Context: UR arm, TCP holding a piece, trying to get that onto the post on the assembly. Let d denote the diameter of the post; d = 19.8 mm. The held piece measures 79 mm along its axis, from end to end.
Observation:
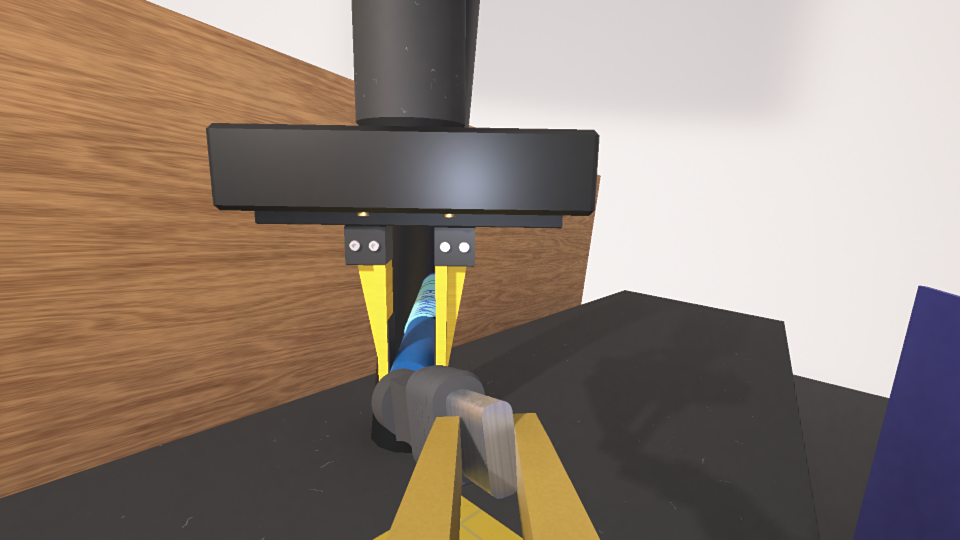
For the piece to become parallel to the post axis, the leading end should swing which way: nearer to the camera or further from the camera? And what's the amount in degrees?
28 degrees nearer

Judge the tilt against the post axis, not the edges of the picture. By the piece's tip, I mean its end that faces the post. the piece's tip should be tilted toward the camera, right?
yes

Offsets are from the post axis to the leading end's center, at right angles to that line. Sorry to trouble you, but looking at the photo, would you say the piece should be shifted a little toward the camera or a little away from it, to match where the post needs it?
away

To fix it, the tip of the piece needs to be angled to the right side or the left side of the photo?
It needs to be angled to the right side.

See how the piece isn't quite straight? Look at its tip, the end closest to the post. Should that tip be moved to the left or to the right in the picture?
Right

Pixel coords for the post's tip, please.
[410, 383]

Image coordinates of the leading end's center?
[401, 399]

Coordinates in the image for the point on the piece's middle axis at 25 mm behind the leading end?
[423, 410]

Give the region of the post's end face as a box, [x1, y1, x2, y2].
[387, 362, 432, 403]

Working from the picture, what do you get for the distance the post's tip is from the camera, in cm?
20.2 cm

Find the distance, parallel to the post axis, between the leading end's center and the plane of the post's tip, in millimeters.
16 mm

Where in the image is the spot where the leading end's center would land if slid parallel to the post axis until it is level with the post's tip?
[407, 379]

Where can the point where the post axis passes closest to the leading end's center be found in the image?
[404, 403]

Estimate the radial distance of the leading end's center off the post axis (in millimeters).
2
